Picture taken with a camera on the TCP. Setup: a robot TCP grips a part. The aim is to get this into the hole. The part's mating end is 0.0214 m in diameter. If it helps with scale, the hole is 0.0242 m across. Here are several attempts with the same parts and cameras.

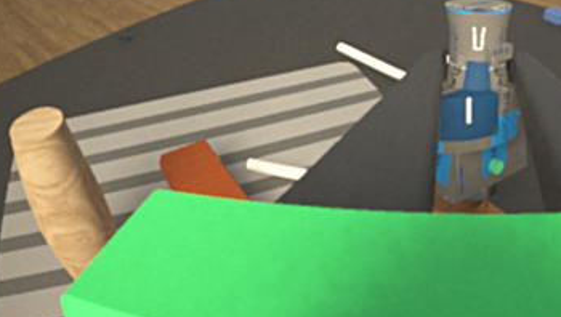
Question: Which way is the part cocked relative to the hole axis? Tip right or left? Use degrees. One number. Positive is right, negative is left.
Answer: 5
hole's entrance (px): (454, 193)
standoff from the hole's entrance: 4 mm

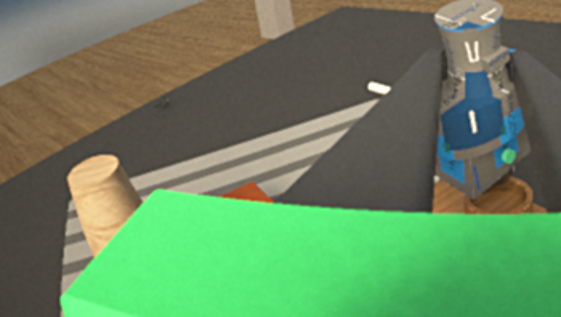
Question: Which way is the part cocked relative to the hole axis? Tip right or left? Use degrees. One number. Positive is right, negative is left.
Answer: 4
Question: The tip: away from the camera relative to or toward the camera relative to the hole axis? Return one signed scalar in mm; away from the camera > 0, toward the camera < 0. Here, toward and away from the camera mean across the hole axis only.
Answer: 6
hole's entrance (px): (498, 194)
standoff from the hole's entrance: 9 mm

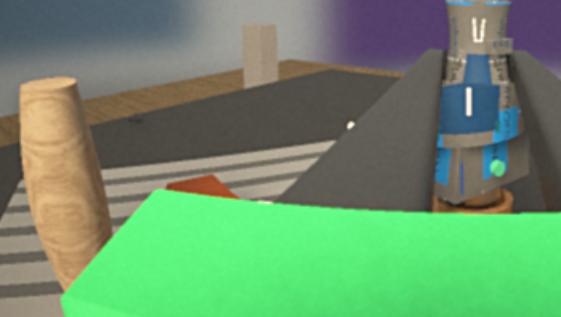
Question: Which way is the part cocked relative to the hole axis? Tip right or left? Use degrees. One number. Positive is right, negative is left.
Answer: 0
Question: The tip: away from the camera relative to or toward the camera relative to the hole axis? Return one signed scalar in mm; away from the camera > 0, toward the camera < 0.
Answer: 0
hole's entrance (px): (474, 196)
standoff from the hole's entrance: 0 mm

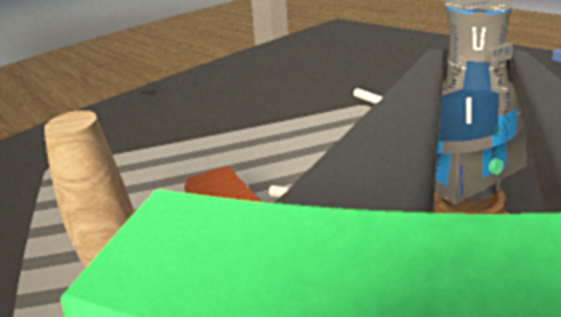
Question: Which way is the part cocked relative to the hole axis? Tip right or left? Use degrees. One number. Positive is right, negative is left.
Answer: 0
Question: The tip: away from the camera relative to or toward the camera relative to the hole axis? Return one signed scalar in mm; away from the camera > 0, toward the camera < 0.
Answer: -6
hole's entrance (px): (470, 195)
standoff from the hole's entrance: 8 mm

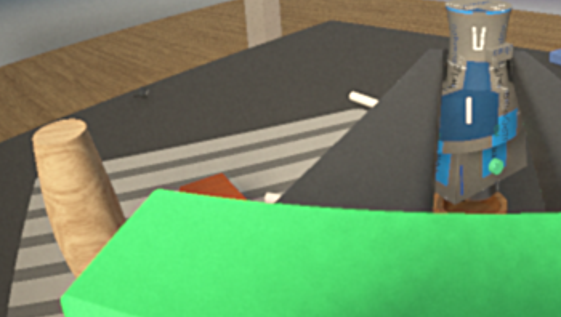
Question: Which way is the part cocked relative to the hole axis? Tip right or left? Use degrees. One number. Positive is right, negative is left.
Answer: 0
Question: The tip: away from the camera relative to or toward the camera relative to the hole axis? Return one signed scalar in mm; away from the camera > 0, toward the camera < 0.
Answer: 0
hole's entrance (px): (471, 203)
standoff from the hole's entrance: 8 mm

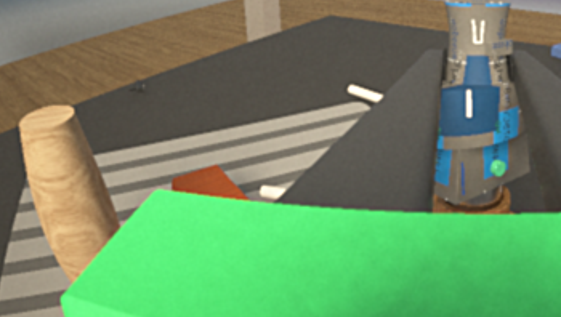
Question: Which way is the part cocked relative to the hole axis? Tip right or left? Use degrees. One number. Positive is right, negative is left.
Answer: 1
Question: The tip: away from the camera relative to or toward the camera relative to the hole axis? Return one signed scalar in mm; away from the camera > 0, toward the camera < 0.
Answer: -2
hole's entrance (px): (473, 194)
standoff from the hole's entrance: 2 mm

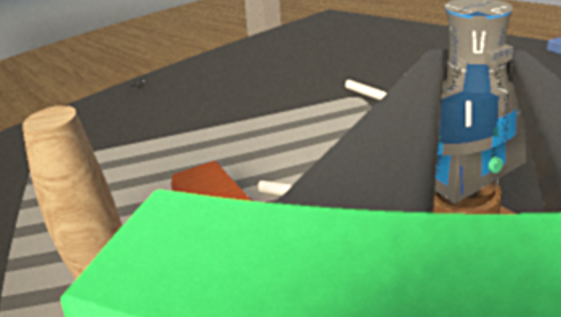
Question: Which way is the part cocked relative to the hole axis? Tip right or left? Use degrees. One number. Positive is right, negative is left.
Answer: 0
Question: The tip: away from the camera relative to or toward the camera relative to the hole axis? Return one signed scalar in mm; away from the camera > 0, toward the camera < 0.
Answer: 3
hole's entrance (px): (465, 190)
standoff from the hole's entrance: 2 mm
